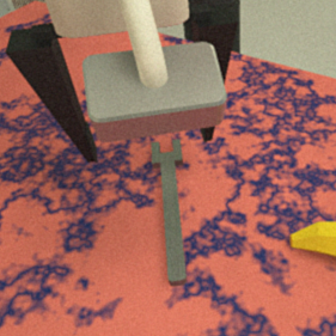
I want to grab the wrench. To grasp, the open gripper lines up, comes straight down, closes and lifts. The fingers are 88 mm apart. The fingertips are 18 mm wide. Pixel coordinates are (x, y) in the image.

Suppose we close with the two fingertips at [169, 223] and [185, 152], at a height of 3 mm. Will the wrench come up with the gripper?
No
